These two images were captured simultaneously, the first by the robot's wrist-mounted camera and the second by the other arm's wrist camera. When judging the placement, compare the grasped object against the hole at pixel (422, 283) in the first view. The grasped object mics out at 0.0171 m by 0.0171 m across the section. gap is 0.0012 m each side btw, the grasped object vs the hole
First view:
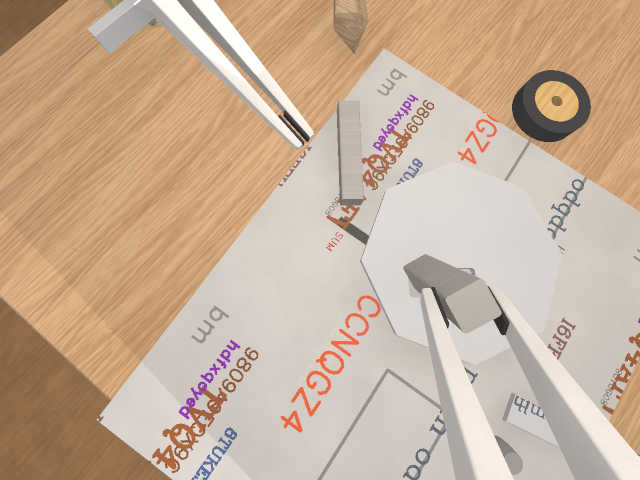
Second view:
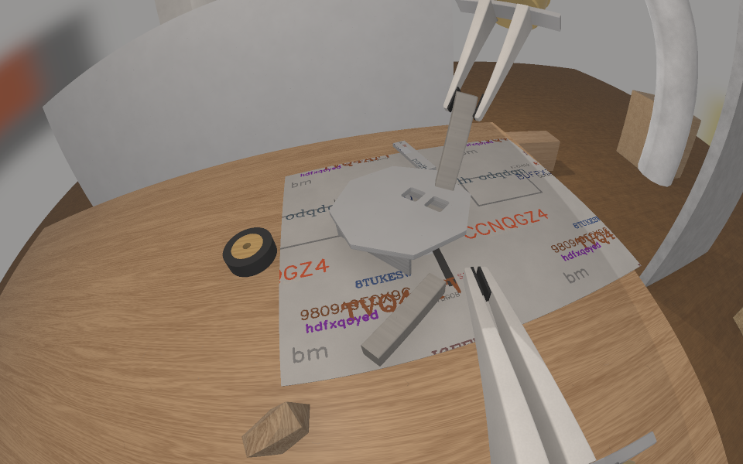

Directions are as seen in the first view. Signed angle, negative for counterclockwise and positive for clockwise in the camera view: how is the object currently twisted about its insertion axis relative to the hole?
-28°
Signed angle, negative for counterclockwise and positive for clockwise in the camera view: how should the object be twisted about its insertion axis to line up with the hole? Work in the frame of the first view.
28°
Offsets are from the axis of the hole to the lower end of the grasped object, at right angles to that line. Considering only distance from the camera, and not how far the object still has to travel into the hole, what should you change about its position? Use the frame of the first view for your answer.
Move it farther from the camera
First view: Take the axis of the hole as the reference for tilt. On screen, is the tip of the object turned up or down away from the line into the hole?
up
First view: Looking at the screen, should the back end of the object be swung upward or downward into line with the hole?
upward
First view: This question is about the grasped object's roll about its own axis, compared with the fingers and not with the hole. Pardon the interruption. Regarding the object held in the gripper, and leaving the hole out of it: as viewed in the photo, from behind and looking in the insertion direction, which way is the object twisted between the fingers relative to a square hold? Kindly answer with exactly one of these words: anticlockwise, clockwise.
anticlockwise
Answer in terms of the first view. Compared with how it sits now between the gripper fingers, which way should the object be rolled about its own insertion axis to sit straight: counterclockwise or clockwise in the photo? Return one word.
clockwise
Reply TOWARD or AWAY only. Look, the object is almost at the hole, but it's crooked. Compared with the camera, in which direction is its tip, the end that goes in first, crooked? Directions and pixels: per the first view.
AWAY
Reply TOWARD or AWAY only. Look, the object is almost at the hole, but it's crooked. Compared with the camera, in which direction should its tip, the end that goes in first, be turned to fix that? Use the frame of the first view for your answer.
TOWARD
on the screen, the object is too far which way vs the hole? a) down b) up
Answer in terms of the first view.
b
